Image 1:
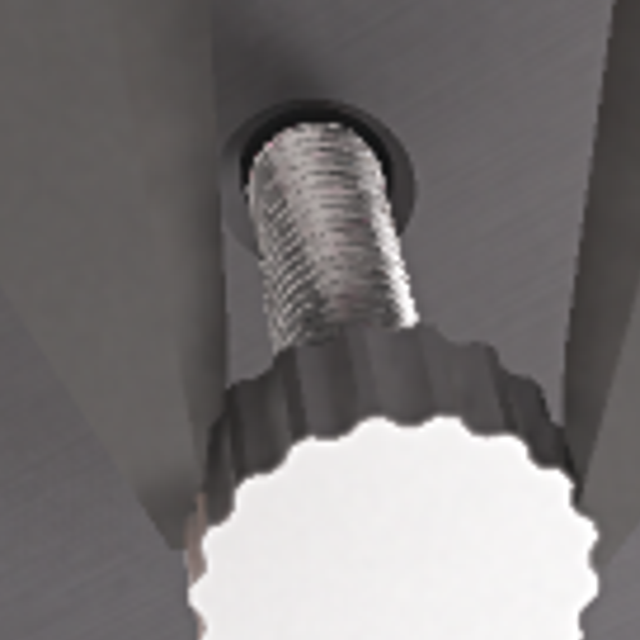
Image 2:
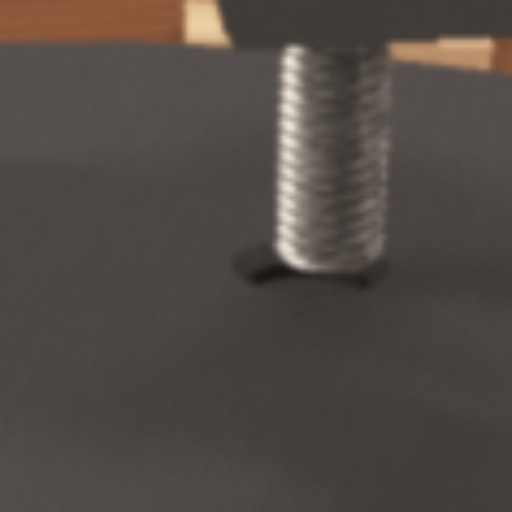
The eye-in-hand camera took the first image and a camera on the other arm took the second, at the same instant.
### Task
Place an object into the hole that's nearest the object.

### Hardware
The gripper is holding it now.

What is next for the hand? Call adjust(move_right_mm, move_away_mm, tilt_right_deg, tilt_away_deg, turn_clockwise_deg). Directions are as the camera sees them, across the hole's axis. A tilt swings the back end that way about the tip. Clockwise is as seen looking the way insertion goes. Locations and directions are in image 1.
adjust(0.1, 2.1, -8, 6, 0)

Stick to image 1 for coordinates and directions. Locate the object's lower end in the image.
(314, 182)

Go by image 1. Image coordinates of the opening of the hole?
(315, 189)

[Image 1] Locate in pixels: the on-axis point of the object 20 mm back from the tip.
(343, 330)

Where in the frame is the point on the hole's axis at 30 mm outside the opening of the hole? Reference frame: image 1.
(293, 451)

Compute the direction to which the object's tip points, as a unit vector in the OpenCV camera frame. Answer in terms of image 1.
[-0.11, -0.69, 0.72]

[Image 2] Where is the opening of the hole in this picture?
(310, 266)

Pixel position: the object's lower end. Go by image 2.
(329, 249)

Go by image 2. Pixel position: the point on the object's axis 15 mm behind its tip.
(334, 106)

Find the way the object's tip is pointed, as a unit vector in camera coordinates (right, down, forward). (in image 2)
[0.08, 0.80, 0.59]

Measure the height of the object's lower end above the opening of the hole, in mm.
2

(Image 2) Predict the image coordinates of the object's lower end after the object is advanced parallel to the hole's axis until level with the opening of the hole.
(327, 272)

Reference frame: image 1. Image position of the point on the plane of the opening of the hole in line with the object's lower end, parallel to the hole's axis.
(315, 164)

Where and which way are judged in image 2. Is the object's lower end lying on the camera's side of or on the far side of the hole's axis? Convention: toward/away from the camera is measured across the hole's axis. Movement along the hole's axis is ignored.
camera's side
